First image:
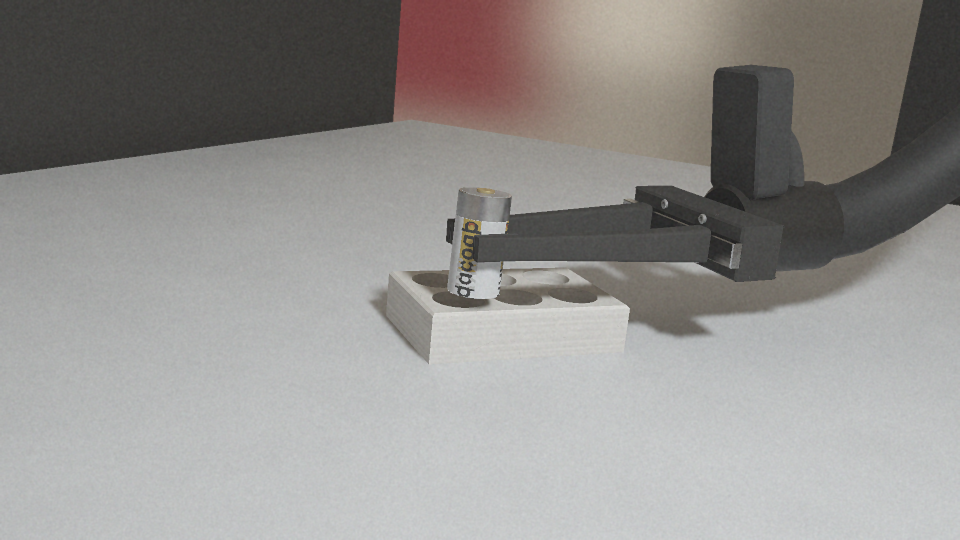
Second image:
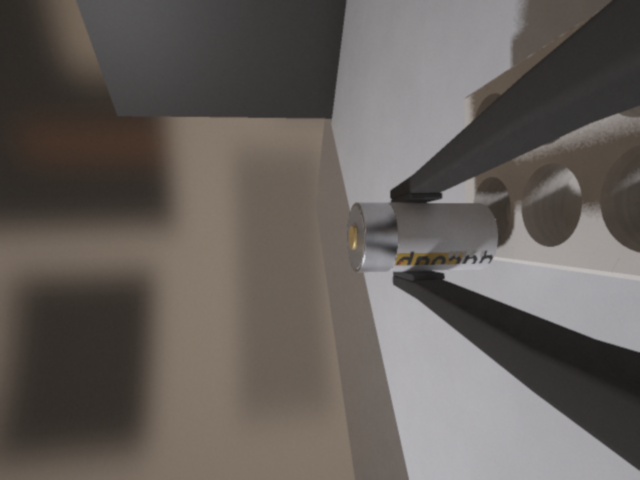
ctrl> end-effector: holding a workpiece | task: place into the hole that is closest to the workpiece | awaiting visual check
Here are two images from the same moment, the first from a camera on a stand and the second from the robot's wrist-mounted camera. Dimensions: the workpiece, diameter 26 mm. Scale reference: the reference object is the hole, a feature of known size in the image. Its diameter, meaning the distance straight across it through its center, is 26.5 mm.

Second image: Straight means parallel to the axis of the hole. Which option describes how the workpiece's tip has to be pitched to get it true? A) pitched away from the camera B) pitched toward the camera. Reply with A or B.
B
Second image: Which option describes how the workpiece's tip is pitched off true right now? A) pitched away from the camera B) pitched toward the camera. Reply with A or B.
A
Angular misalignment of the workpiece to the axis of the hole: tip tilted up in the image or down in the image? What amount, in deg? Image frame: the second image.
1° down
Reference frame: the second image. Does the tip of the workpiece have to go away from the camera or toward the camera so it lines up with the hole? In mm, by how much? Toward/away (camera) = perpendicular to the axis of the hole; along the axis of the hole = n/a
3.3 mm away
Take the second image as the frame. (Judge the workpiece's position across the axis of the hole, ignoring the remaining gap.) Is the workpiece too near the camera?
Yes
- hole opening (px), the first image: (458, 299)
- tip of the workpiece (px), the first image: (473, 291)
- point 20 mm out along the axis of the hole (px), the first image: (461, 261)
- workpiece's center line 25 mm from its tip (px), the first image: (479, 242)
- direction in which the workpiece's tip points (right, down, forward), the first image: [-0.12, 0.96, 0.24]
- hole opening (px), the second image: (490, 210)
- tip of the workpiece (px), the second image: (478, 236)
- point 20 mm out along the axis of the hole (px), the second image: (443, 210)
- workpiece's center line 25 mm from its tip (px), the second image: (418, 236)
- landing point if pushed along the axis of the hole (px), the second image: (495, 235)
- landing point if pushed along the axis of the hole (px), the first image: (471, 305)
